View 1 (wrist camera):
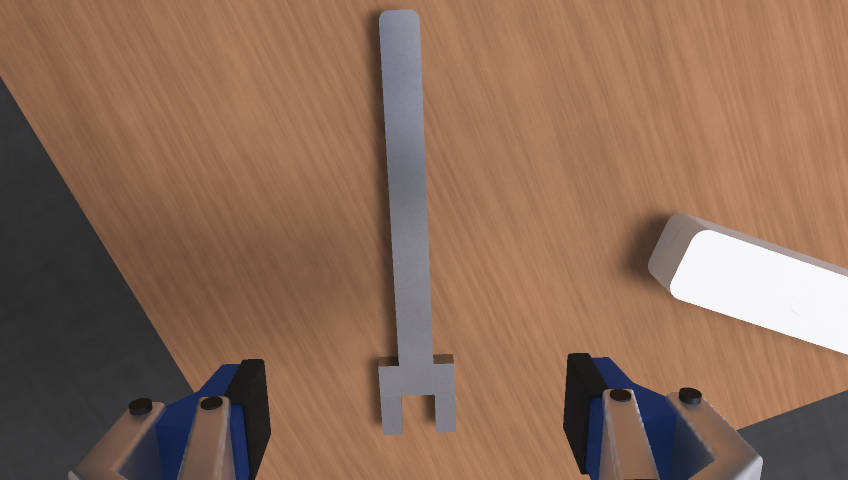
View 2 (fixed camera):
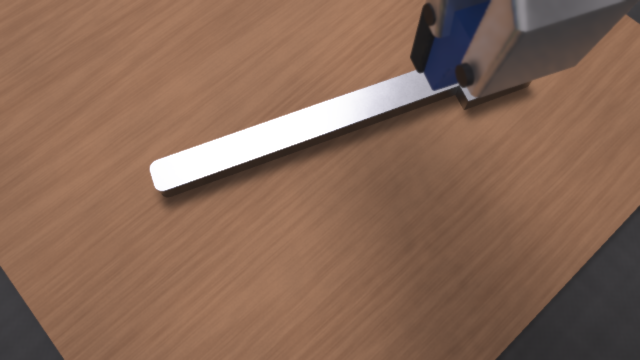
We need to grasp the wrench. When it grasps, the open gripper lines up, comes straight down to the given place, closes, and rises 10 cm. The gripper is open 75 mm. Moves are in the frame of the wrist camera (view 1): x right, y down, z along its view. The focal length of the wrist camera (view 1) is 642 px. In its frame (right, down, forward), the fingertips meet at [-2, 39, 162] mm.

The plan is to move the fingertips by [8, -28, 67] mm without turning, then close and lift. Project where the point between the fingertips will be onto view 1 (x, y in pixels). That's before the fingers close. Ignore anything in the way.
[441, 269]

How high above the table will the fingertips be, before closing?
23 mm

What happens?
The fingers miss it, and close on air.

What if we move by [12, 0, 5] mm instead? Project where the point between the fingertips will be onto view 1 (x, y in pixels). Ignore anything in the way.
[462, 389]

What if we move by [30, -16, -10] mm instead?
[542, 337]

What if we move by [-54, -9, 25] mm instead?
[233, 342]
